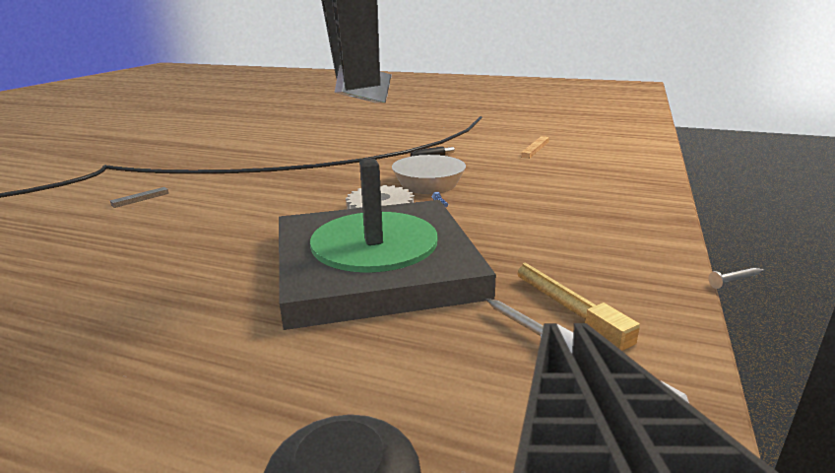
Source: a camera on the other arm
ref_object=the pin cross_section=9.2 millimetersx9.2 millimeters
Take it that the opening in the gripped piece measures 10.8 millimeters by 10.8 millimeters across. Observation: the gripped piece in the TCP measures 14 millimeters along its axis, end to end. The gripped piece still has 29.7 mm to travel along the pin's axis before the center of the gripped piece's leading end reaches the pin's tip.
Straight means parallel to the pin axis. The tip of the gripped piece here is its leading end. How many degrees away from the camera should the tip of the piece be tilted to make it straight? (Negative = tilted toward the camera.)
14°
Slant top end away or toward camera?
toward
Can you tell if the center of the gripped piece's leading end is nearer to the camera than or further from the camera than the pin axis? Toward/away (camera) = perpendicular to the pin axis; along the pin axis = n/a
Further
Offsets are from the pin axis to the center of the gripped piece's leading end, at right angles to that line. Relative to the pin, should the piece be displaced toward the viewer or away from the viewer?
Toward the viewer
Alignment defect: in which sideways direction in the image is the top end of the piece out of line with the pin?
Right
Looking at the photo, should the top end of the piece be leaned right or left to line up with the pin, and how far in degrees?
Left, 15°
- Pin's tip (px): (369, 160)
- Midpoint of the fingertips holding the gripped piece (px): (357, 81)
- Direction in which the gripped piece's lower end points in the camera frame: [-0.22, 0.96, 0.17]
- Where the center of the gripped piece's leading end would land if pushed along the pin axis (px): (362, 153)
